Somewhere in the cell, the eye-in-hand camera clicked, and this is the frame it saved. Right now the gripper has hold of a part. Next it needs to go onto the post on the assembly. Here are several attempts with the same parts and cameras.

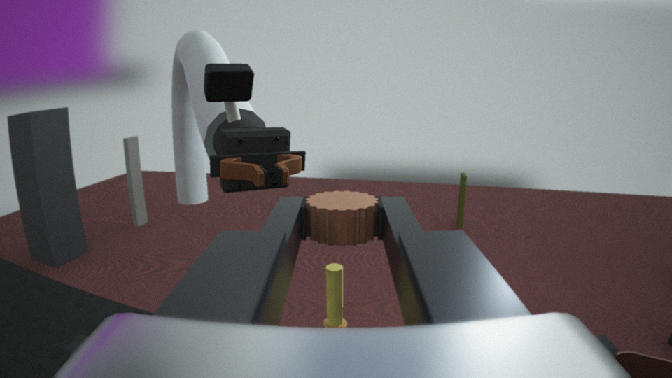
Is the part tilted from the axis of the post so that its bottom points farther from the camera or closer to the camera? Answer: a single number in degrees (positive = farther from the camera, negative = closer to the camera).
-1
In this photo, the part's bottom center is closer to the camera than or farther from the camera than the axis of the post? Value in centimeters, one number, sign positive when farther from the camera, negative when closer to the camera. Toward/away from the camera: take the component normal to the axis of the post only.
-0.3
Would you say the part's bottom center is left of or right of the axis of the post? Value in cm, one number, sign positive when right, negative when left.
0.3
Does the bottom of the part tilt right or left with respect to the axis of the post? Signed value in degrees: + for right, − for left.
0
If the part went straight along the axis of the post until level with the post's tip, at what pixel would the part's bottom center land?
(342, 270)
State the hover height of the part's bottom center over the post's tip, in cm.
1.7 cm

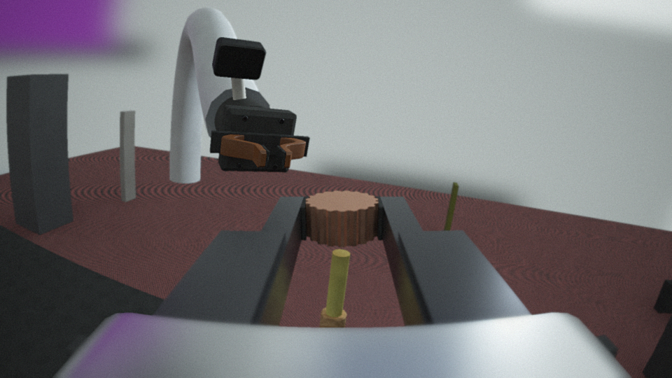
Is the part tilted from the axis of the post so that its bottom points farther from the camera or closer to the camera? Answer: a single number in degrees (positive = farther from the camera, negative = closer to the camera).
0
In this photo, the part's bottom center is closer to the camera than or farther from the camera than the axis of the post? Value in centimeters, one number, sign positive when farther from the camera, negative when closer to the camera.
0.4
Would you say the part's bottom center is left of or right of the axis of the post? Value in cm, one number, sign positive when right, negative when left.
-0.1
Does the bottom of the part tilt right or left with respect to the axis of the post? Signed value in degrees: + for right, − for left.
6
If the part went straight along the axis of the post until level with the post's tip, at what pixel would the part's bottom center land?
(340, 248)
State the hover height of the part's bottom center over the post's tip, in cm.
0.7 cm

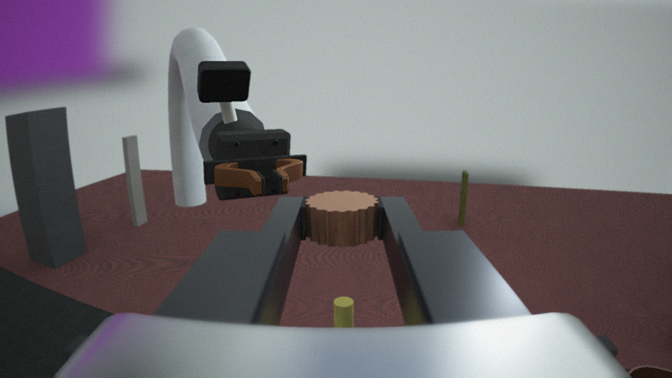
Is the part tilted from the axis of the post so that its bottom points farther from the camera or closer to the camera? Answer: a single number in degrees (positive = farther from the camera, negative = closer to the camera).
0
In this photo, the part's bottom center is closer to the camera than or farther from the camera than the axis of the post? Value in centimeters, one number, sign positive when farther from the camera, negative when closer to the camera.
2.3
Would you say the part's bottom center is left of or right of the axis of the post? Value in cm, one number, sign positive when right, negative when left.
0.0
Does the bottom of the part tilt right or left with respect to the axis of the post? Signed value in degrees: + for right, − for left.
1
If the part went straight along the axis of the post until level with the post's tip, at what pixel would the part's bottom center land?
(342, 272)
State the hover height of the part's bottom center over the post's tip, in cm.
1.7 cm

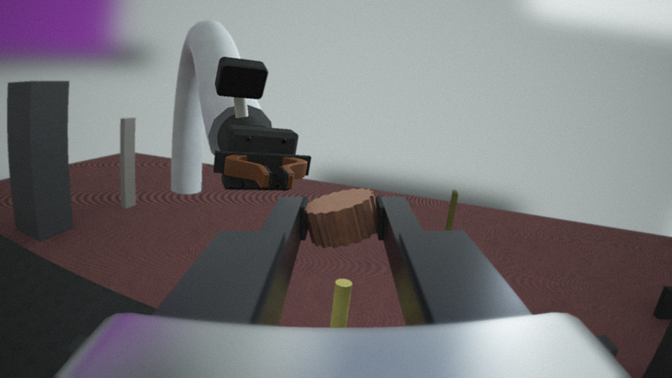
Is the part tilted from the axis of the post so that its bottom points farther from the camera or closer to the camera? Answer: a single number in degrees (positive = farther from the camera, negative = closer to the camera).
1
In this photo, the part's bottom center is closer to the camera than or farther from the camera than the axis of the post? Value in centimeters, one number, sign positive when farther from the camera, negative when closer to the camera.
0.0
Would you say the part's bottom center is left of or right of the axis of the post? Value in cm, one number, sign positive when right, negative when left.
-0.2
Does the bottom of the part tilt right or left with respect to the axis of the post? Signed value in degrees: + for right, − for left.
20
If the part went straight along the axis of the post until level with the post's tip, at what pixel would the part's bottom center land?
(339, 282)
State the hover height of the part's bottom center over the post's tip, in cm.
2.2 cm
